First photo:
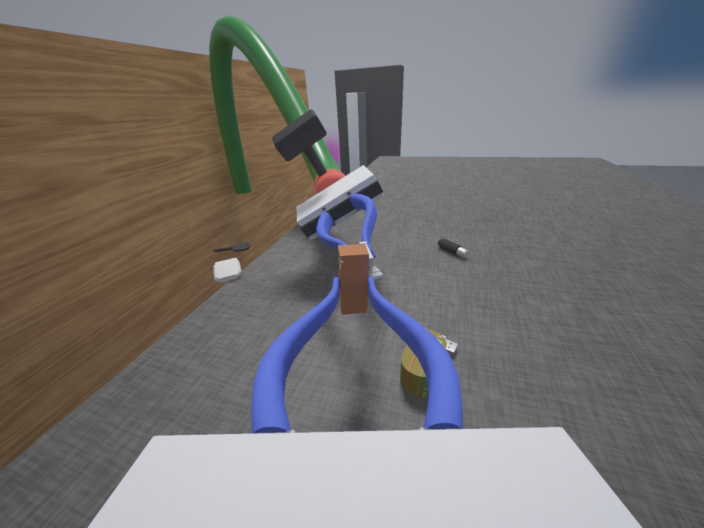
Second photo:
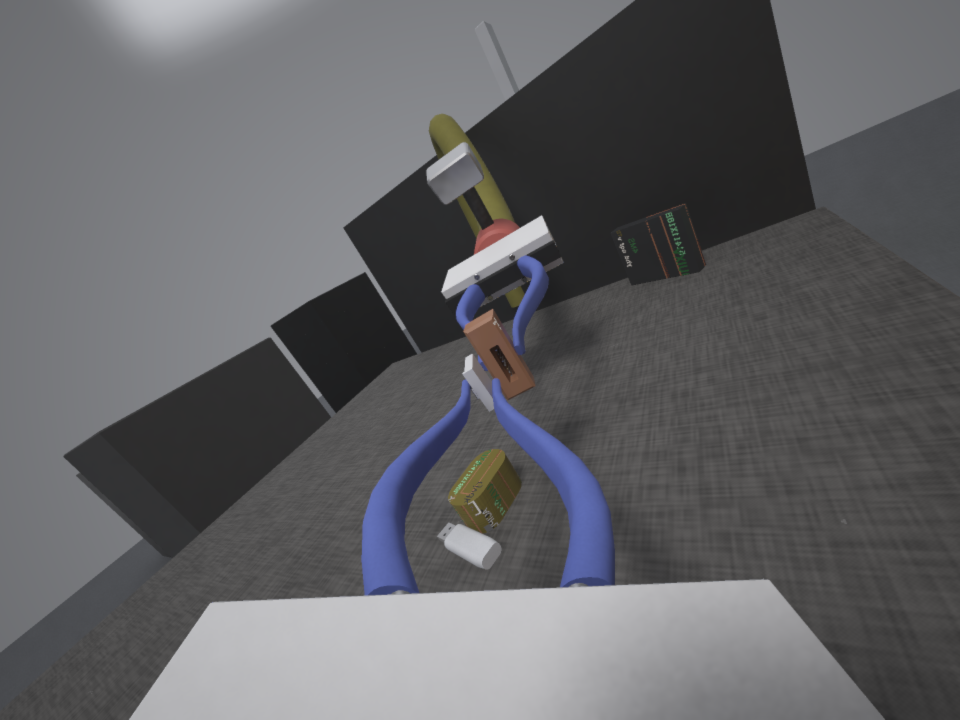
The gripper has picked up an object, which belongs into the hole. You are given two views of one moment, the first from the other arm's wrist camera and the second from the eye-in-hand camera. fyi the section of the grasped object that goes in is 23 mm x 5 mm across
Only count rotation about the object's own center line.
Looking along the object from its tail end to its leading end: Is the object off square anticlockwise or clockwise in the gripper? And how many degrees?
30° anticlockwise
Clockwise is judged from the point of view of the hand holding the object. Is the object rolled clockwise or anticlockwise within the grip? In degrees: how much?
30° anticlockwise
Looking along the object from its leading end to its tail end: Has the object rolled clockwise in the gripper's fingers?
yes
